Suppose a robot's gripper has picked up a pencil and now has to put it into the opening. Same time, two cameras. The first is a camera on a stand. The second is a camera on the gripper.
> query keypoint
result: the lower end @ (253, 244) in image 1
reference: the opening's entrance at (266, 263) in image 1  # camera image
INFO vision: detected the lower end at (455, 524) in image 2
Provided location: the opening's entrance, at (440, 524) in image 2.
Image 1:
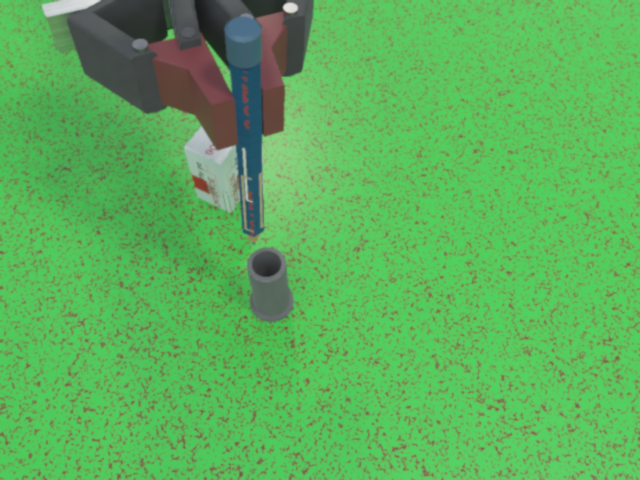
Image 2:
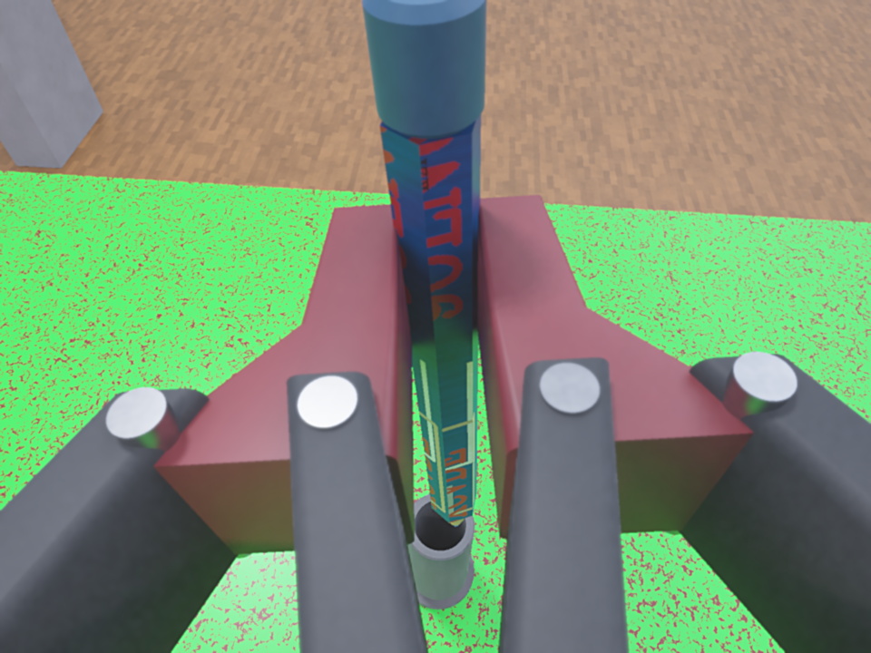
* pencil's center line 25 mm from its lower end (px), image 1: (252, 210)
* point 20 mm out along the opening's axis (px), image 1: (263, 240)
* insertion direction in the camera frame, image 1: [0.00, 0.51, 0.86]
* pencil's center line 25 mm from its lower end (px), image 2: (452, 476)
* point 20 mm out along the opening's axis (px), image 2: (441, 491)
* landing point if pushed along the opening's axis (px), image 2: (454, 542)
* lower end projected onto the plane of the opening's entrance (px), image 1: (256, 258)
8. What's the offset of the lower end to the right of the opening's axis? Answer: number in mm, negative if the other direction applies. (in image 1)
-4
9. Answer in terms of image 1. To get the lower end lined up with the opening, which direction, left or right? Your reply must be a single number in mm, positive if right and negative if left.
+4
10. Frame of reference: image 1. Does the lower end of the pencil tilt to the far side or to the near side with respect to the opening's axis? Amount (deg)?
0°
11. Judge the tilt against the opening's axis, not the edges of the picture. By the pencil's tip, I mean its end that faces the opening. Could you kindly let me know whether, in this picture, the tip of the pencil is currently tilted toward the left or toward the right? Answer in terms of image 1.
The tip is tilted toward the left.
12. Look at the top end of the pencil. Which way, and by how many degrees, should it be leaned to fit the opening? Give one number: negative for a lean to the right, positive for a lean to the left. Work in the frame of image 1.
+3°
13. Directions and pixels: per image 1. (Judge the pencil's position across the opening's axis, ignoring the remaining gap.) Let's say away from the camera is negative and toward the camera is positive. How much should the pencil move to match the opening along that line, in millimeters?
+4 mm
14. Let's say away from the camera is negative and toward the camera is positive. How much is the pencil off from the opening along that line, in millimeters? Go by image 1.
-4 mm
